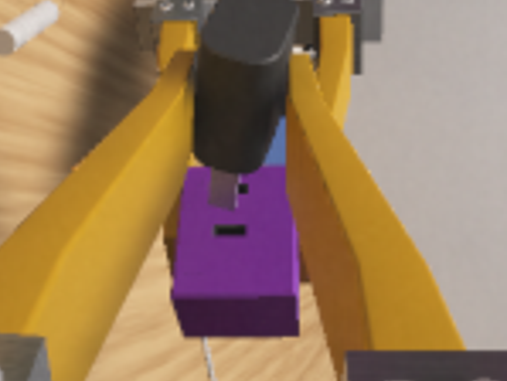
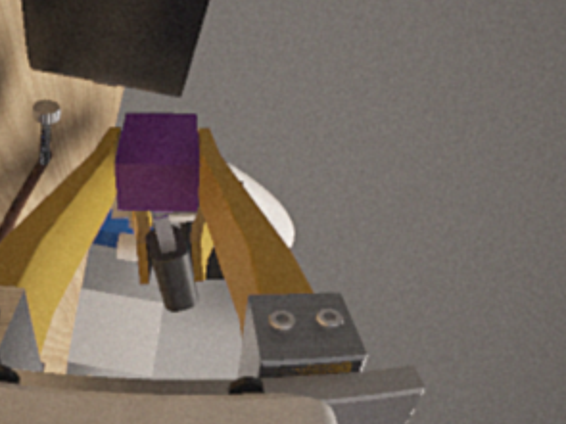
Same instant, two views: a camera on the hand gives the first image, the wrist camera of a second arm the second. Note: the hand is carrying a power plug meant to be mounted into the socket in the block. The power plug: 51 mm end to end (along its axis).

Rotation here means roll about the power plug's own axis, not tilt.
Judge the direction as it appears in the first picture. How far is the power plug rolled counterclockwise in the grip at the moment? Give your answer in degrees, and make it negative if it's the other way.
-14

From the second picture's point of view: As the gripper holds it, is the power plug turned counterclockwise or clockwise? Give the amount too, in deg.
14° counterclockwise

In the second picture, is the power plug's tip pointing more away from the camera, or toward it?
Toward
